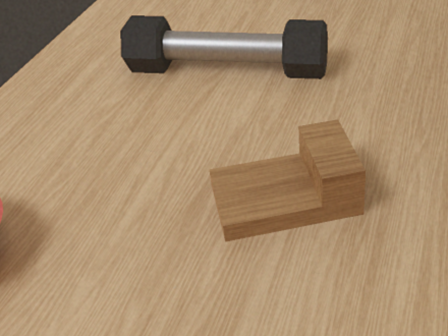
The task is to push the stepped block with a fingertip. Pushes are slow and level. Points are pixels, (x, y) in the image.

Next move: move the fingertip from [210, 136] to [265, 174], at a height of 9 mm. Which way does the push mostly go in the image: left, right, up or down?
right

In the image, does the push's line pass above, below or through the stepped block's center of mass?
Below it

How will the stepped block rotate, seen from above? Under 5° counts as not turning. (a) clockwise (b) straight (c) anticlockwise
c
